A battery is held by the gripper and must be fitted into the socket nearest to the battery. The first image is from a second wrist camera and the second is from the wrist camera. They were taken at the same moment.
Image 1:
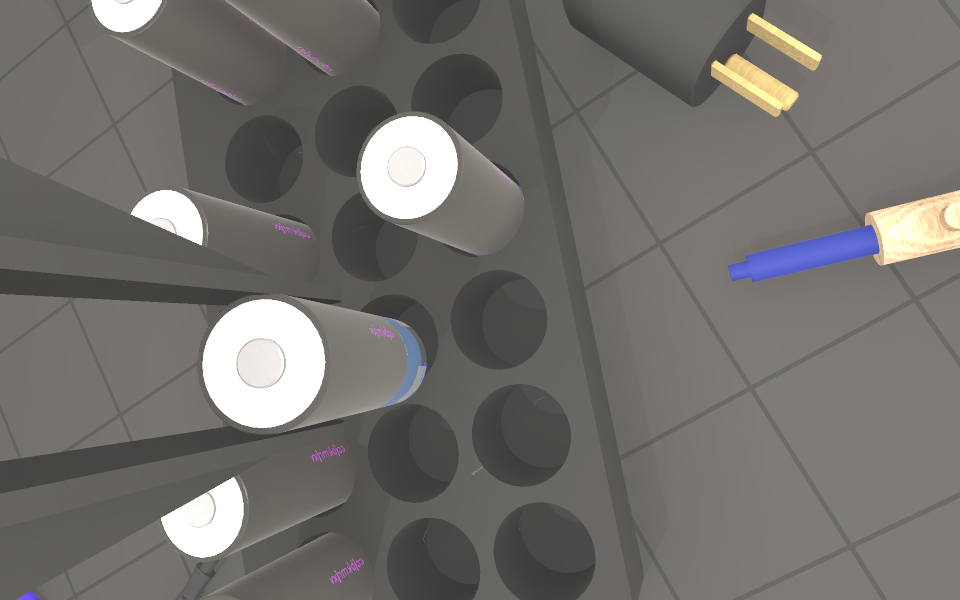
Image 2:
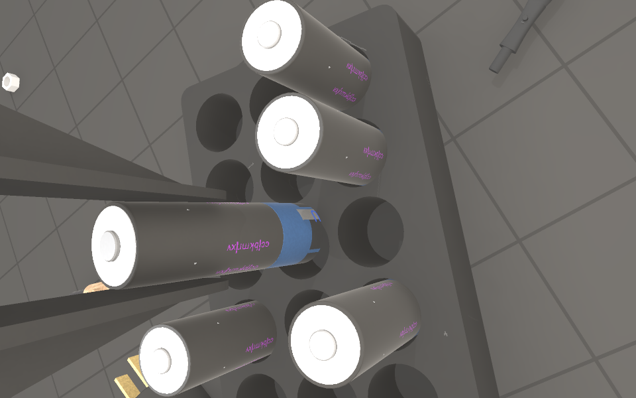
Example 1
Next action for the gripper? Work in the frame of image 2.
Tilt the battery's tail end 9° towards the camera, pivoting on its tip. Shift the battery 4.6 mm down in the image and 1.5 mm away from the camera. Then slide it straight in.
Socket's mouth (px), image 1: (392, 342)
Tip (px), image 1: (384, 361)
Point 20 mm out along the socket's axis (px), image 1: (356, 342)
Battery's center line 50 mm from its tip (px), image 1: (310, 362)
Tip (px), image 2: (299, 233)
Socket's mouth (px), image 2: (299, 246)
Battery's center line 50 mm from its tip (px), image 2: (182, 241)
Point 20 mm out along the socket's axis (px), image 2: (268, 248)
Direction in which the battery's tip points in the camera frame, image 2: [0.60, 0.02, 0.80]
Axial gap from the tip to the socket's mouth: 2.4 mm
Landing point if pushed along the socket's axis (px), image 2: (302, 232)
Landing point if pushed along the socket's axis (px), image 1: (388, 361)

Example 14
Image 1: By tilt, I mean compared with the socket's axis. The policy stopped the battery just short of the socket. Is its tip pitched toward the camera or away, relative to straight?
Its tip is pitched away from the camera.

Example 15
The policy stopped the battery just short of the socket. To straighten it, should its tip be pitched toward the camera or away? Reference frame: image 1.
Its tip should be pitched toward the camera.

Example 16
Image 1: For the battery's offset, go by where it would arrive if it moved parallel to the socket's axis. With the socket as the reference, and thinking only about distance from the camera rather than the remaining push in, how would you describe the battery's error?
Further from the camera than the target

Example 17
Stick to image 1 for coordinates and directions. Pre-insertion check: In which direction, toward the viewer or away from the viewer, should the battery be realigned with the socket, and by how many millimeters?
Toward the viewer, 1.4 mm
